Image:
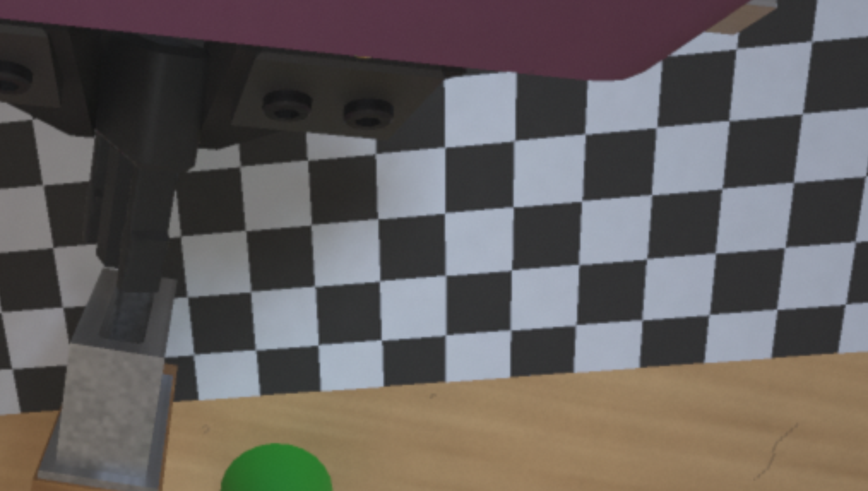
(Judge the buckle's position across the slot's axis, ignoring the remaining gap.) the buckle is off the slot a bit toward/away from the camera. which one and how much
away, 1 mm
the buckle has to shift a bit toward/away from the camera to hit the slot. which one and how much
toward, 1 mm
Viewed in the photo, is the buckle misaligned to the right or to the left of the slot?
Left
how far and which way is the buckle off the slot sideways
3 mm left
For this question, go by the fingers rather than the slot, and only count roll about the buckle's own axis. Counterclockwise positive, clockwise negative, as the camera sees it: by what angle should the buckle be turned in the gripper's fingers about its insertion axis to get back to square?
-19°
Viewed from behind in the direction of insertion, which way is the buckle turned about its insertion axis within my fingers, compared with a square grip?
Anticlockwise
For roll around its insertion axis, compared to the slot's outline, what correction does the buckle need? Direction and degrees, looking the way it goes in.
Clockwise 24°
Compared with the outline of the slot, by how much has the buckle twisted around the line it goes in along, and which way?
Anticlockwise, 24°.
